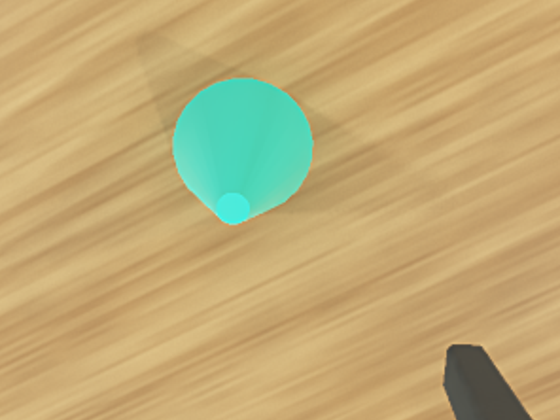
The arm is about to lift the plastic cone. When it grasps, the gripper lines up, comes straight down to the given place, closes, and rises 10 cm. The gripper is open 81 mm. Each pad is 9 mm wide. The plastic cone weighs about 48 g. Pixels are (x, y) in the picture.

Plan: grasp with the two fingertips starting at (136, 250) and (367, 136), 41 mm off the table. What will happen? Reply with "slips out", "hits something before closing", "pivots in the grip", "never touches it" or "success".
success
